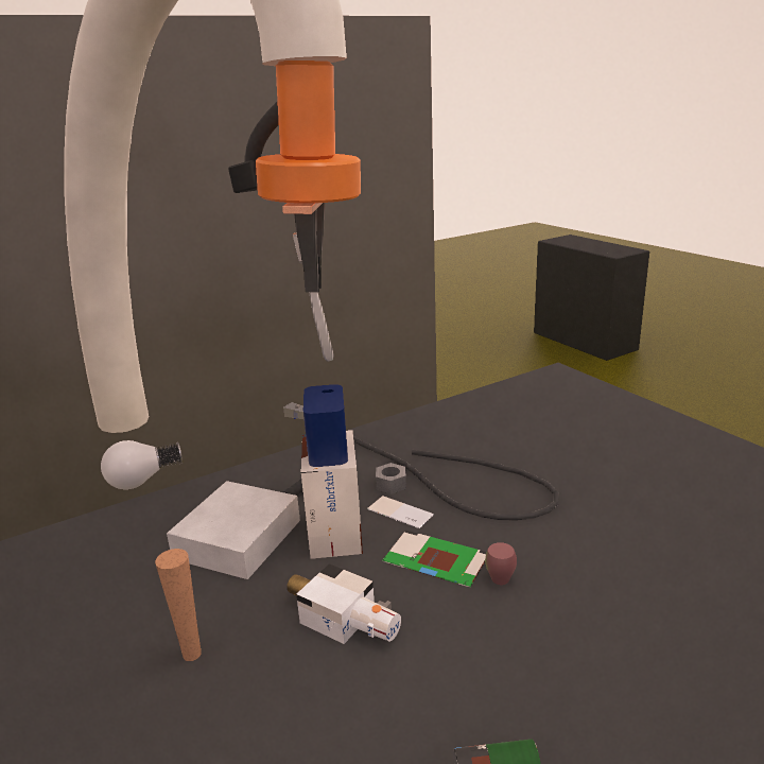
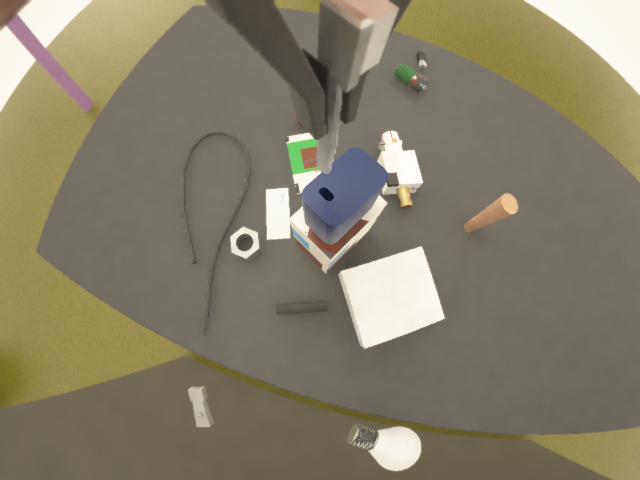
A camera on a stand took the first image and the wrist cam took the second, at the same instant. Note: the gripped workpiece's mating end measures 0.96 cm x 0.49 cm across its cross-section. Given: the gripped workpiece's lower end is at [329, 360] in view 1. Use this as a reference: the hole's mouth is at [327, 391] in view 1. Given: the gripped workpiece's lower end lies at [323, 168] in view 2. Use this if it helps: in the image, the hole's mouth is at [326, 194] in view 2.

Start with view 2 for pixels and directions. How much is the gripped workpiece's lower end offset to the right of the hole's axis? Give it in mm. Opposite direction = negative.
-3
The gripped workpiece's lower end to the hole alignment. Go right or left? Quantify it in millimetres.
right, 3 mm
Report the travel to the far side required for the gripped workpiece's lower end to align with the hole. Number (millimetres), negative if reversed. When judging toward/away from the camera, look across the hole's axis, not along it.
-3
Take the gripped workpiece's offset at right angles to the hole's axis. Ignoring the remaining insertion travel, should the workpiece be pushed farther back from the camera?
No.
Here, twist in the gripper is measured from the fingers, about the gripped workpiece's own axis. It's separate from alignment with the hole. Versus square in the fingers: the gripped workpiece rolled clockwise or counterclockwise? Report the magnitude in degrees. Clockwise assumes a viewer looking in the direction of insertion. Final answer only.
counterclockwise, 9 degrees
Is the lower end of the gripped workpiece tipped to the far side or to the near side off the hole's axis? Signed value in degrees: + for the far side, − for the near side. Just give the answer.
12
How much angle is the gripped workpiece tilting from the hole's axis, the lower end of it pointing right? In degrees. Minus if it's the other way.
-1
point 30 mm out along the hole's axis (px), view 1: [324, 360]
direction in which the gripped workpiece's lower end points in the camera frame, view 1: [0.20, 0.94, 0.28]
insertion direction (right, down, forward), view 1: [0.05, 0.91, 0.40]
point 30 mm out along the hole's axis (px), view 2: [328, 173]
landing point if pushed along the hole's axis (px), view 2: [321, 189]
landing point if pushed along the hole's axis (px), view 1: [332, 390]
